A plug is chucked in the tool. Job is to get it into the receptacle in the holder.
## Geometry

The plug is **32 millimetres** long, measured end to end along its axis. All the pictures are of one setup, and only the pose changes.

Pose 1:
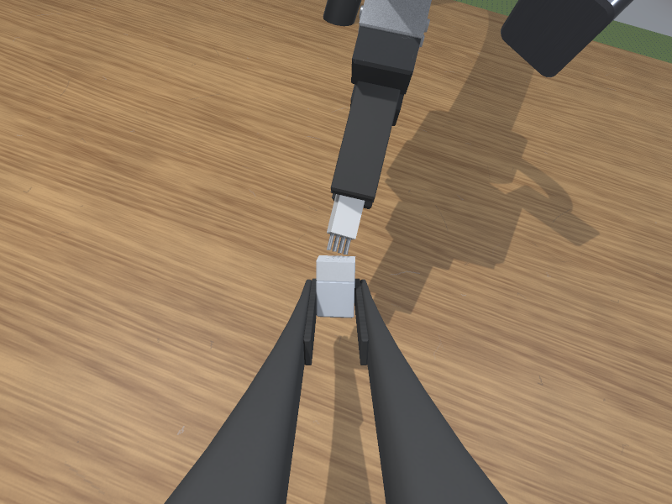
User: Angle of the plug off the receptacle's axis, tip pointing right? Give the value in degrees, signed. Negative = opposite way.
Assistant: -13
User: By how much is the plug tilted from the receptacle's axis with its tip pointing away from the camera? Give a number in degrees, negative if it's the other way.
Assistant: -17
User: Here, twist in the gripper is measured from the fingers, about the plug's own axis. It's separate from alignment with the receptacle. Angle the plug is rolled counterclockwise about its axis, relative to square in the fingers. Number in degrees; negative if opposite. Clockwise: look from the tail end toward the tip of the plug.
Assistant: 21
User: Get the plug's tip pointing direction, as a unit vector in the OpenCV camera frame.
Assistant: [-0.24, 0.97, -0.07]

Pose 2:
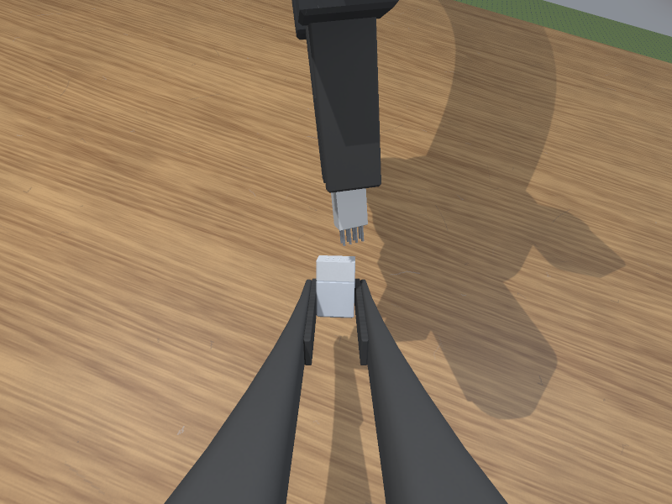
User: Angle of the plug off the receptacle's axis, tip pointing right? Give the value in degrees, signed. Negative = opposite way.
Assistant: 6
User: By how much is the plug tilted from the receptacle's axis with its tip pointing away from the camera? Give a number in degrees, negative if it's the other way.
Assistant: 14
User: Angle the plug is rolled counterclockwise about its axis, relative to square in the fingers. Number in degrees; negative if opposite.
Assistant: 12
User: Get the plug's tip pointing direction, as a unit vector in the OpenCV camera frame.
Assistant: [0.10, 0.89, 0.46]

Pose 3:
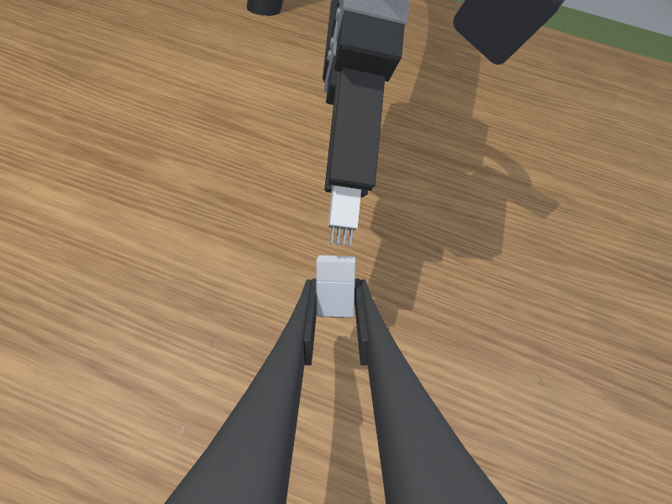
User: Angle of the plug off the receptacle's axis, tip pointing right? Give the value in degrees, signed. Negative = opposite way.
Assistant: -5
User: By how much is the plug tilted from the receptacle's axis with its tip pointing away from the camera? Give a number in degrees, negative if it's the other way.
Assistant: -19
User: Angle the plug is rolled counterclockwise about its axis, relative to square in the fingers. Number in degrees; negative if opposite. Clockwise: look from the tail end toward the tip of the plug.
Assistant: 0
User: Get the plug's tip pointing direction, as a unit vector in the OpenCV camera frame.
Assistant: [-0.10, 0.99, -0.10]

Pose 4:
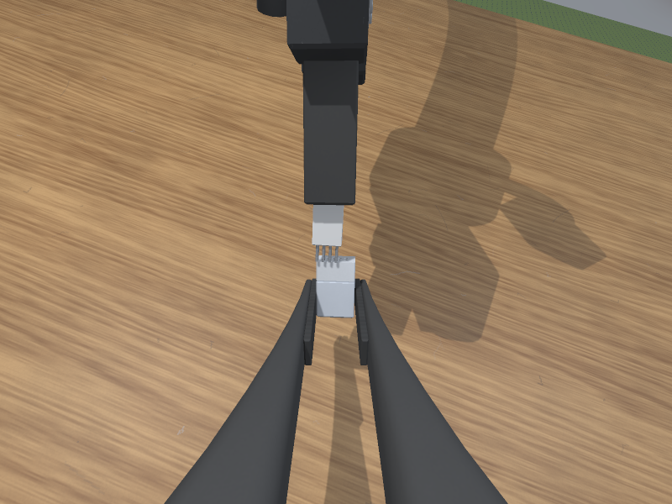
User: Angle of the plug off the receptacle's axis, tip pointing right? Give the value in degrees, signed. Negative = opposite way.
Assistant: -2
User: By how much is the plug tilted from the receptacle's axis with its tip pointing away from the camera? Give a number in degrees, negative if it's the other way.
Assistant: 1
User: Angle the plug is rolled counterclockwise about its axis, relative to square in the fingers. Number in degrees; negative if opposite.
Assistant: 0
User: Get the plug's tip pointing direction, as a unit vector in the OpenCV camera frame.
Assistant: [-0.05, 0.97, 0.25]

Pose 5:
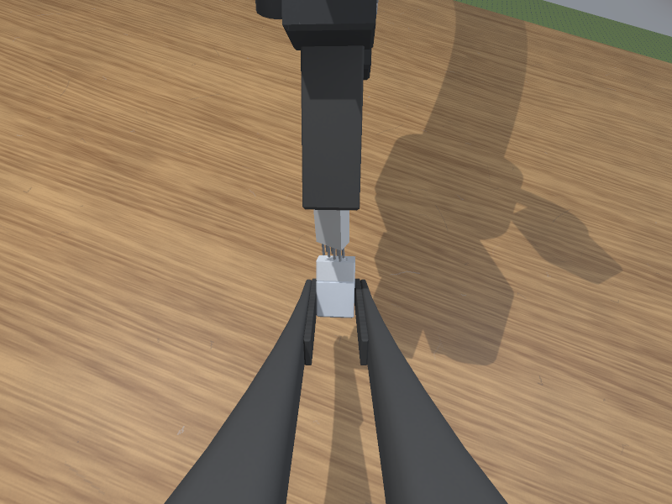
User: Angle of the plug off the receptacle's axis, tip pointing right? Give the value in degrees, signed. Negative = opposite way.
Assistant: 2
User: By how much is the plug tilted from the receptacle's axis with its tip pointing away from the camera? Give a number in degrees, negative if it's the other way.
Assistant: 27
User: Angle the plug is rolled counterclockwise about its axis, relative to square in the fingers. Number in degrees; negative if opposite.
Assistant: -28
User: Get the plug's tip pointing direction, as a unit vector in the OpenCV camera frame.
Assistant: [0.03, 0.77, 0.64]

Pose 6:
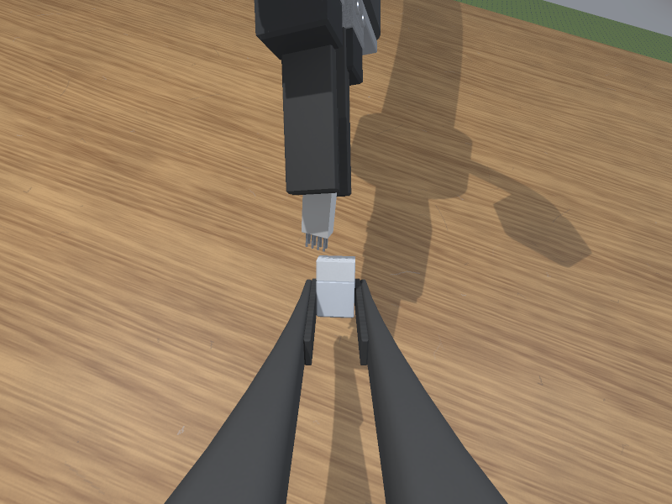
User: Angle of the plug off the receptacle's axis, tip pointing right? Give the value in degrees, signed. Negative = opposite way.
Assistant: -4
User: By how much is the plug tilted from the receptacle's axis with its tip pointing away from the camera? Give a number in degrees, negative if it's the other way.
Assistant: 19
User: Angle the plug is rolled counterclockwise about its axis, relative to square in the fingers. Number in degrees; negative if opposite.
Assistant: 2
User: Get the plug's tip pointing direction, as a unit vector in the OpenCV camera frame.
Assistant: [-0.09, 0.84, 0.53]

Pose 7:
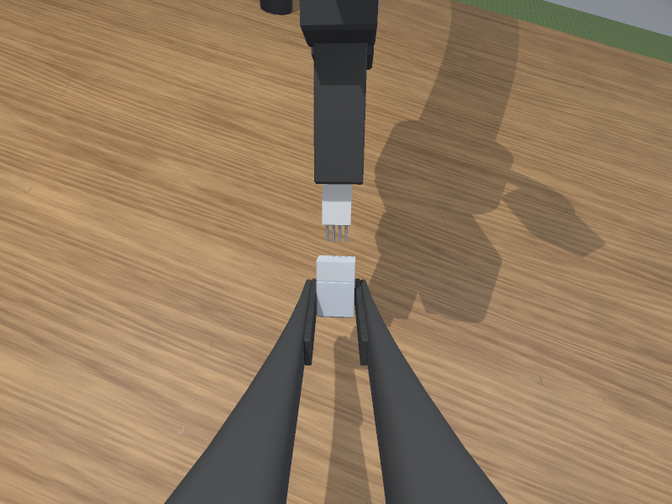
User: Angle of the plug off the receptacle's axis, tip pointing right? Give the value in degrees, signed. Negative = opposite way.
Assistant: 0
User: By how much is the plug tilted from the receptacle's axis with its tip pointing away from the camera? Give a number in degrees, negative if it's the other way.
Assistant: 0
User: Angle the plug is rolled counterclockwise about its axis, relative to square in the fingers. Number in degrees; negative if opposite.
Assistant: 0
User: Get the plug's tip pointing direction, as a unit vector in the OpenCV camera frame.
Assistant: [-0.01, 0.97, 0.23]

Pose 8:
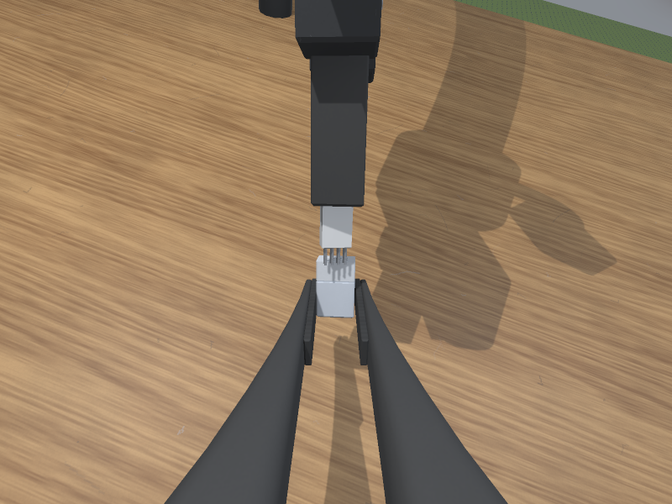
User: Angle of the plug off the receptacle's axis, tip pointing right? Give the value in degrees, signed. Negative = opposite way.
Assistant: -1
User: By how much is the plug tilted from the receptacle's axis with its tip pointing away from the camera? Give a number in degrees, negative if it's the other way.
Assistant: 1
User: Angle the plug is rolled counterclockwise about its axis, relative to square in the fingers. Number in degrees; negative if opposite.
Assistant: 15
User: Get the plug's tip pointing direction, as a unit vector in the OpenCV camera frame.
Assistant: [-0.03, 0.97, 0.25]
